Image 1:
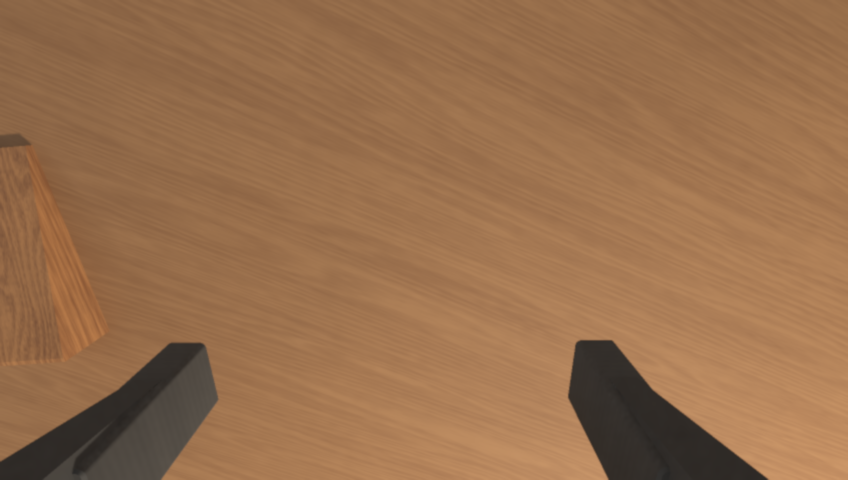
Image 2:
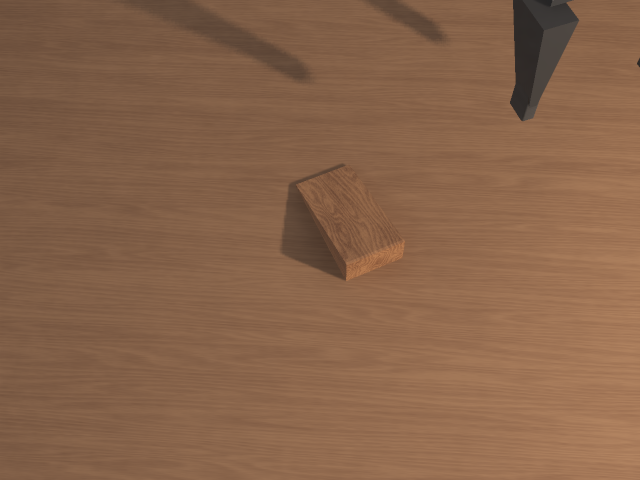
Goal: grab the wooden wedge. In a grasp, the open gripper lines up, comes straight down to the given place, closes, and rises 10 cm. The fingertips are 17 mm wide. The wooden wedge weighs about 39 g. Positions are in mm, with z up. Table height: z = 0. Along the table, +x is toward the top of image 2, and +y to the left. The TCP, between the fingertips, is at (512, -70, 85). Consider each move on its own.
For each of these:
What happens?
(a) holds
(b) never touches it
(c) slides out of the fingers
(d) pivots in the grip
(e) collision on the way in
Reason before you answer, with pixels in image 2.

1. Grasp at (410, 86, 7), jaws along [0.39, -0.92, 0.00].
Open fingertips: (314, 285) and (430, 241)
Their height above the table: 7 mm
Way in: clear.
The fingers overlap it by 18 mm from their tips.
Width at the pads: 47 mm
Once gripped, the pads press on it head-on.
Weight: about 39 g
Center of mass: (354, 227), 32 mm horizontally from the middle of where it's gripped
The pads can hold that.
Answer: a

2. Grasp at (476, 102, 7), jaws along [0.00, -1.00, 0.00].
Open fingertips: (289, 191) and (410, 190)
Their height above the table: 7 mm
Way in: clear.
The fingers overlap it by 6 mm from their tips.
They meet a corner or a slope.
That's too steep for friction to hold.
Answer: c

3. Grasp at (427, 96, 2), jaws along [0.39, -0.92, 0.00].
Open fingertips: (300, 269) and (414, 226)
Their height above the table: 2 mm
Way in: clear.
The fingers overlap it by 21 mm from their tips.
Width at the pads: 47 mm
Once gripped, the pads press on it head-on.
Weight: about 39 g
Center of mass: (354, 227), 14 mm horizontally from the middle of where it's gripped
The pads can hold that.
Answer: a

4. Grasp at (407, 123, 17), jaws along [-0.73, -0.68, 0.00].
Open fingertips: (280, 220) and (369, 303)
Their height above the table: 17 mm
Way in: clear.
The fingers overlap it by 8 mm from their tips.
They meet a corner or a slope.
That's too steep for friction to hold.
Answer: c

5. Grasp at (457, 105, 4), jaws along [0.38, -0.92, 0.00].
Open fingertips: (289, 233) and (401, 193)
Their height above the table: 4 mm
Way in: clear.
The fingers overlap it by 11 mm from their tips.
Width at the pads: 47 mm
Once gripped, the pads press on it head-on.
Weight: about 39 g
Center of mass: (354, 227), 17 mm horizontally from the middle of where it's gripped
The pads can hold that.
Answer: a

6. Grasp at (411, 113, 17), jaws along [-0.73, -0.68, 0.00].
Open fingertips: (293, 216) and (382, 298)
Their height above the table: 17 mm
Way in: clear.
The fingers overlap it by 8 mm from their tips.
They meet a corner or a slope.
That's too steep for friction to hold.
Answer: c
